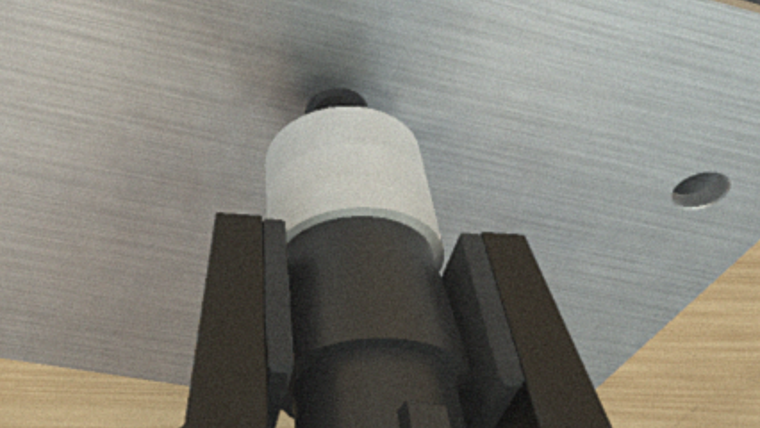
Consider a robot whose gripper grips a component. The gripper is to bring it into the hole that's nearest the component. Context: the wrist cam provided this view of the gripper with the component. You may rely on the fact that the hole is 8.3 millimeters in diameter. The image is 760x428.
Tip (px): (335, 112)
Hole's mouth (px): (336, 111)
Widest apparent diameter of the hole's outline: 59 px
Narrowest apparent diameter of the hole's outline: 42 px
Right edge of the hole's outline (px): (366, 107)
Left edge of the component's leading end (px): (312, 115)
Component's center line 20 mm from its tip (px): (352, 233)
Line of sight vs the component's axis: 45.6°
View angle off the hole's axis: 45.1°

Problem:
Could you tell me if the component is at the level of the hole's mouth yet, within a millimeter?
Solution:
Yes
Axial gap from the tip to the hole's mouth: 0.2 mm
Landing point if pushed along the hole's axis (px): (335, 111)
